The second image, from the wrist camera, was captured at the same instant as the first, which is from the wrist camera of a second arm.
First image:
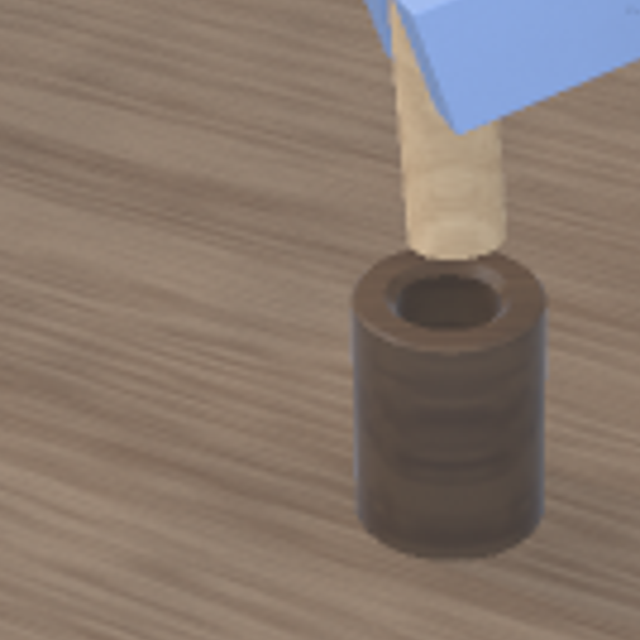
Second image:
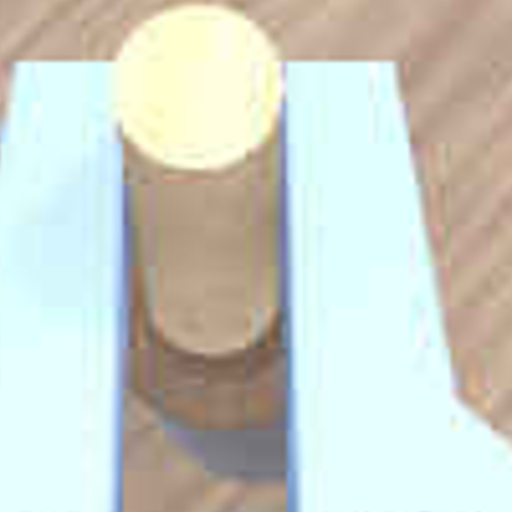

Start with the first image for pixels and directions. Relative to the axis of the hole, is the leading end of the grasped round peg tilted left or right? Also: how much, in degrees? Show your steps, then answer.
Leading end at (457, 237)
10 mm back along its center line: (450, 141)
If it were straight, that would be at (457, 145)
The difference has a component of 6.9 px left
At about 10.66 px/mm, that's 6.9 / 10.66 = 0.6 mm
Its rear end leans asin(0.6 / 10) = 3° that way, so its leading end points right
=> Right, 3°
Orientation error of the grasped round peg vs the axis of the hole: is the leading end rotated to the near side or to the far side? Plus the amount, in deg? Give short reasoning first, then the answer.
If it were straight, the grasped round peg would be seen about 58° from end-on
It's seen about 64° from end-on
Its rear end leans 64 - 58 = 6° to the far side, so its leading end points to the near side
=> Near side, 6°
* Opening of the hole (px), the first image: (448, 294)
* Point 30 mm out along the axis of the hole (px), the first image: (447, 16)
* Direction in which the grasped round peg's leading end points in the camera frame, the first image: [0.10, 0.93, 0.36]
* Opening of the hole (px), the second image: (223, 294)
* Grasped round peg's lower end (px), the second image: (212, 286)
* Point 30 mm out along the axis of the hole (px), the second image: (162, 179)
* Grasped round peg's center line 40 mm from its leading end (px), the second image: (197, 87)
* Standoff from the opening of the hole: 6.2 mm
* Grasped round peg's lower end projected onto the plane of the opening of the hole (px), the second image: (223, 307)
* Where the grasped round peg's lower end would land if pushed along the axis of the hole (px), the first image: (457, 293)
